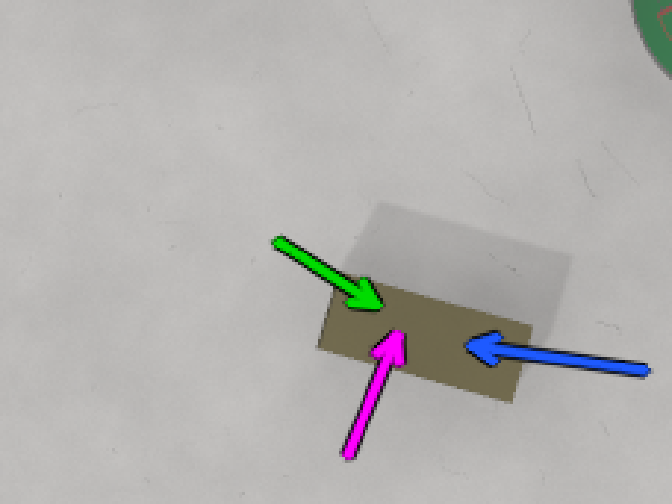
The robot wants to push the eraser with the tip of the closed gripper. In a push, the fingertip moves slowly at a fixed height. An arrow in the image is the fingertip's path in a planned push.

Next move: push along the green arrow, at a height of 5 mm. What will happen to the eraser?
It slides along with almost no turn.
